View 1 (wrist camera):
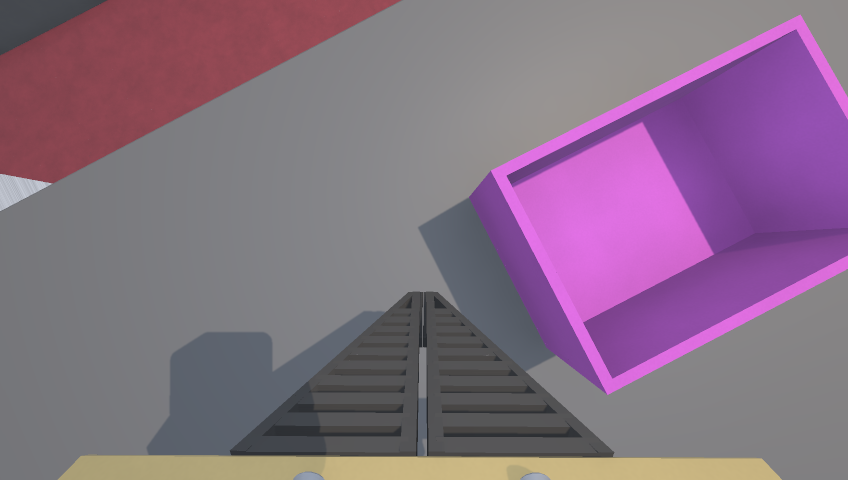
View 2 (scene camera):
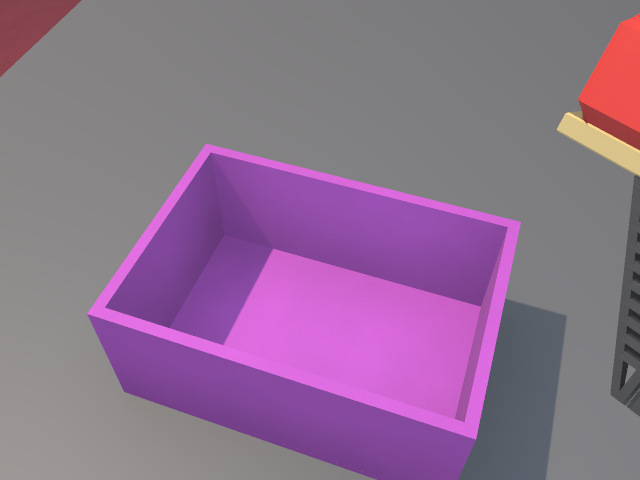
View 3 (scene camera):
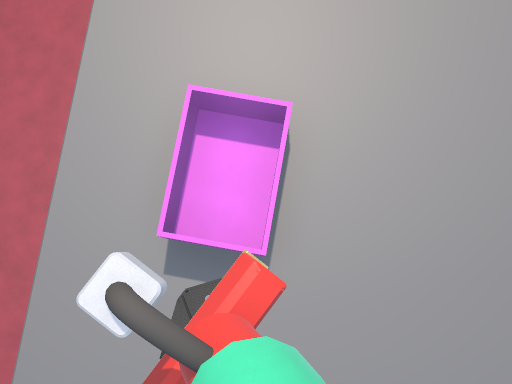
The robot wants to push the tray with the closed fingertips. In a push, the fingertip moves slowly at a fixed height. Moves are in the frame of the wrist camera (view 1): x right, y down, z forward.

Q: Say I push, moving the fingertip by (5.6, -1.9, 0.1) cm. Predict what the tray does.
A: It slides along with almost no turn.

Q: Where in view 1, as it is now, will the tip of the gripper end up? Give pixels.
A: (578, 243)

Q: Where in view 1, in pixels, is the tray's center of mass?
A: (641, 211)

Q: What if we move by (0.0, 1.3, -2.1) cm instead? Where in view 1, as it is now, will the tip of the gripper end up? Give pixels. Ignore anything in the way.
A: (422, 353)

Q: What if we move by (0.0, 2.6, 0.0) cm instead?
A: (423, 369)
